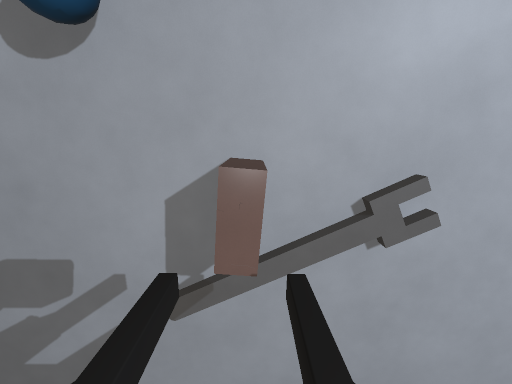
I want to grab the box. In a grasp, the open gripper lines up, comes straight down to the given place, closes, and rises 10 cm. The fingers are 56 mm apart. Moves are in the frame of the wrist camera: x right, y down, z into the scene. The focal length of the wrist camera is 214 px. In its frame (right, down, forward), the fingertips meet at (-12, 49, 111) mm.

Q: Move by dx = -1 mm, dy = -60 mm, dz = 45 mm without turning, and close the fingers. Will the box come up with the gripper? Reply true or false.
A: true
